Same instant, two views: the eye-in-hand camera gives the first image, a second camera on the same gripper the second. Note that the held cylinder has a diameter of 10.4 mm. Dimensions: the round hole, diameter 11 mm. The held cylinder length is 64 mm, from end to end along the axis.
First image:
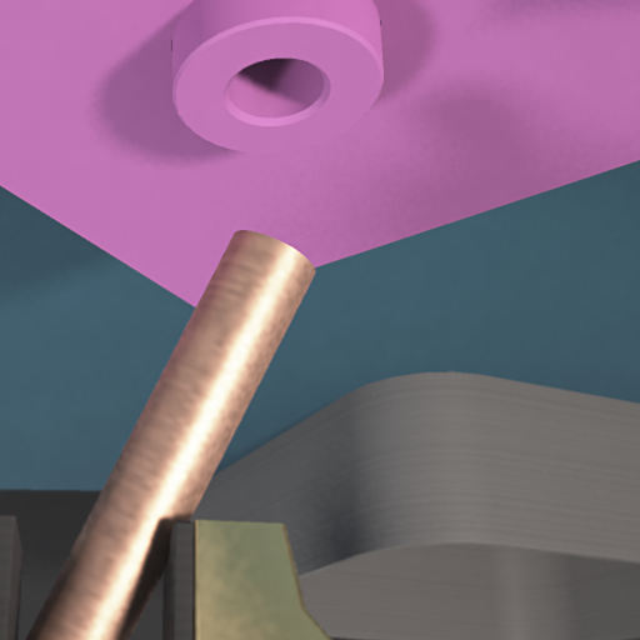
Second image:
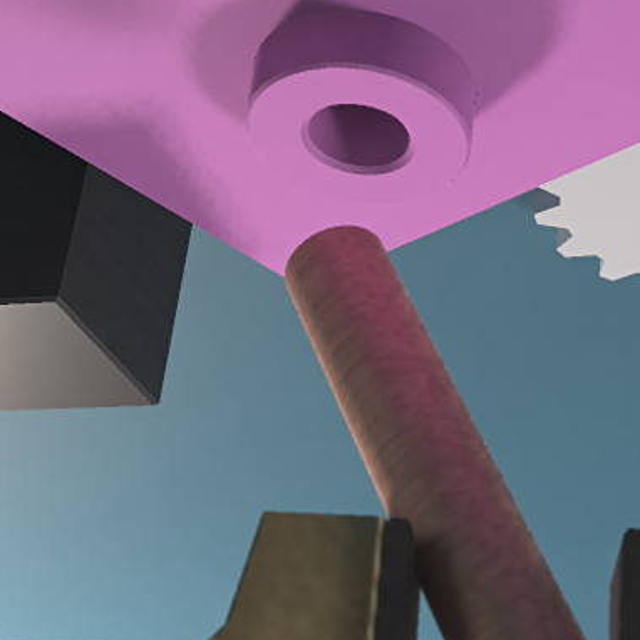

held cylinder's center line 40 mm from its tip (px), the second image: (485, 580)
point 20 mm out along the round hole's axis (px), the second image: (337, 302)
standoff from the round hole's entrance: 18.5 mm
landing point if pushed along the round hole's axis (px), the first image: (269, 116)
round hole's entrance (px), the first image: (276, 93)
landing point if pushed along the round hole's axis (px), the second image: (355, 115)
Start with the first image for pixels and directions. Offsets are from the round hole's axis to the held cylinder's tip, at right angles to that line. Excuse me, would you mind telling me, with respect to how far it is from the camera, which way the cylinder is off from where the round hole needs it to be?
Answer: Too far from the camera
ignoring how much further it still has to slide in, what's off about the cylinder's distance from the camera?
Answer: it's too far
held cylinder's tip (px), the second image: (335, 266)
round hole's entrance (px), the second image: (358, 140)
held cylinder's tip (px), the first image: (274, 254)
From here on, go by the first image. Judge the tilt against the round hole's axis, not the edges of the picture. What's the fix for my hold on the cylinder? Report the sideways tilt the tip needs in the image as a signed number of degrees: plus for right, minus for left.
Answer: -28.1°
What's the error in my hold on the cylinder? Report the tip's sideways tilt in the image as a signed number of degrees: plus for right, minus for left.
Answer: 28.1°
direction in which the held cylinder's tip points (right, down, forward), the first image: [0.46, -0.89, 0.05]
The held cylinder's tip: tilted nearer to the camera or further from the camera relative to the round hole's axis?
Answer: nearer
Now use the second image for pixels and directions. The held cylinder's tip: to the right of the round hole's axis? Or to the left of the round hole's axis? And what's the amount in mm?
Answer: left, 0.6 mm
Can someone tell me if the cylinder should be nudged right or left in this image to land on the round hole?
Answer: It should be nudged right.
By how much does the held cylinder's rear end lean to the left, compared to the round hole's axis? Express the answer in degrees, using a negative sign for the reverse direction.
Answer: -23.1
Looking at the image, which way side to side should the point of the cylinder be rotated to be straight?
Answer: Right
